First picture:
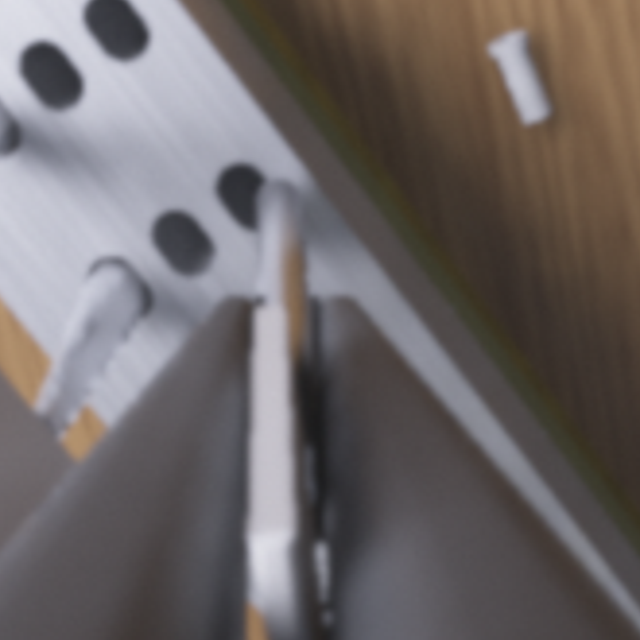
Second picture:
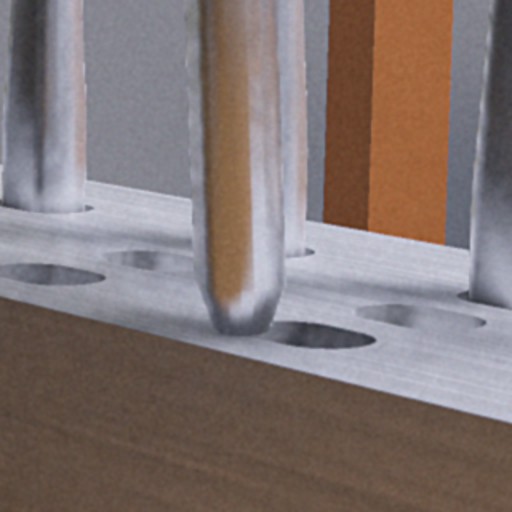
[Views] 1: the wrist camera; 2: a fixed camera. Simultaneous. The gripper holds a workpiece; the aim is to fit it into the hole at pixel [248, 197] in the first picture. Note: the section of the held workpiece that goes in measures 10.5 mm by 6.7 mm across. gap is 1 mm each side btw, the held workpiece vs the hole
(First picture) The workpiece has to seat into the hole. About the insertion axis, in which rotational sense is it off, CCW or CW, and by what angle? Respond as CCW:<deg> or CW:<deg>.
CW:29
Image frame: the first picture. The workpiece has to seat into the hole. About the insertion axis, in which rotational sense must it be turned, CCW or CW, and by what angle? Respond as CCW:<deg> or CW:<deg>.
CCW:29
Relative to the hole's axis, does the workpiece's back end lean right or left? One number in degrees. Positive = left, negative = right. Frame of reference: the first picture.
-3
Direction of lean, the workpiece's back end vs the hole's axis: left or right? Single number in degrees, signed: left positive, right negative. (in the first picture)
-3
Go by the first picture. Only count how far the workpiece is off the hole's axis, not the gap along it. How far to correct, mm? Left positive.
5.3 mm
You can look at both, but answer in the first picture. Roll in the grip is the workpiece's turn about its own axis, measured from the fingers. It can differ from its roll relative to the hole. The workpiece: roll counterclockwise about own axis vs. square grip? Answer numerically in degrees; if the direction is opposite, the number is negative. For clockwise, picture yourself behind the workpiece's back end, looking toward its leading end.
7
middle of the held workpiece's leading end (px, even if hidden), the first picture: (280, 203)
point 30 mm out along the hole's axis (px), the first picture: (232, 251)
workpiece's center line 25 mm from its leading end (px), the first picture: (282, 249)
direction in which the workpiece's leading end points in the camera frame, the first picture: [-0.02, -0.22, 0.97]
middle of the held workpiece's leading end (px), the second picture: (241, 328)
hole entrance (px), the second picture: (306, 334)
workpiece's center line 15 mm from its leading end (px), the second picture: (235, 147)
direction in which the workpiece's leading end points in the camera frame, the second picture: [0.03, 0.99, 0.12]
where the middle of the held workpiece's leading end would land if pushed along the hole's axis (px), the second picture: (241, 331)
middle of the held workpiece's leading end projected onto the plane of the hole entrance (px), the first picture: (280, 203)
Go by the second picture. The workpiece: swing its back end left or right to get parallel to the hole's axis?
right
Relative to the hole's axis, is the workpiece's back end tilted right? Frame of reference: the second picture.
no
